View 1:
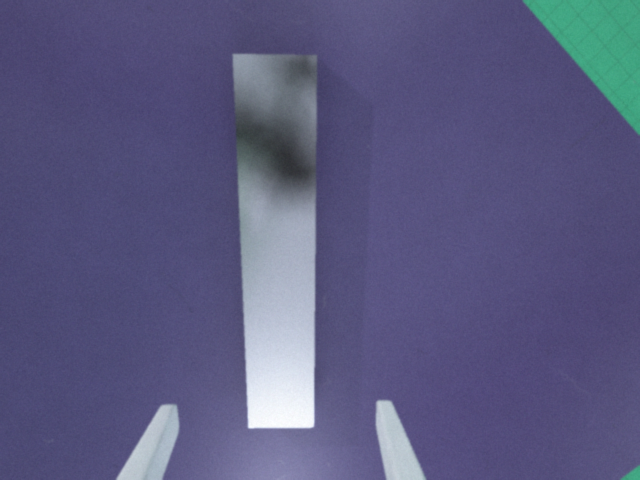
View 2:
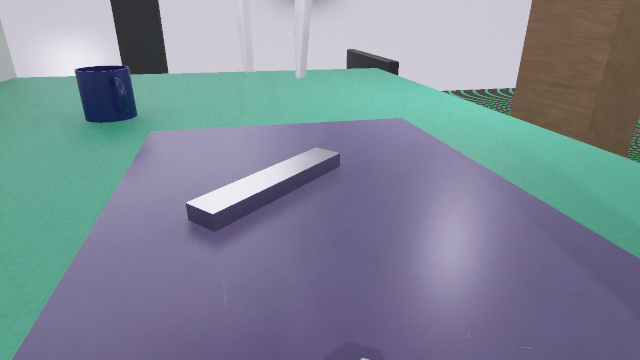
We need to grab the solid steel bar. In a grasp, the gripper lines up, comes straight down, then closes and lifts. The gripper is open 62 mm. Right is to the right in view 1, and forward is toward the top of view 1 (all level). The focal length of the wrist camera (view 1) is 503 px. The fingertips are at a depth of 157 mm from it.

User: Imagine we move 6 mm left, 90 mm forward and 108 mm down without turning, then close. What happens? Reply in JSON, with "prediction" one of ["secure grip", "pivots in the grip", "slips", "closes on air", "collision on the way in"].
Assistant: {"prediction": "pivots in the grip"}

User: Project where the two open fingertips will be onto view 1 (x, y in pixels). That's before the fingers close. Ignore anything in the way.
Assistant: [203, 95] and [339, 94]

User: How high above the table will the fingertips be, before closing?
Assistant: 10 mm

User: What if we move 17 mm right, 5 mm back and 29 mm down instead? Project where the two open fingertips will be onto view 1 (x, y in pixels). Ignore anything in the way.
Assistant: [244, 374] and [410, 371]

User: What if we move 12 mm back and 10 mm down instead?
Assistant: [188, 425] and [371, 422]
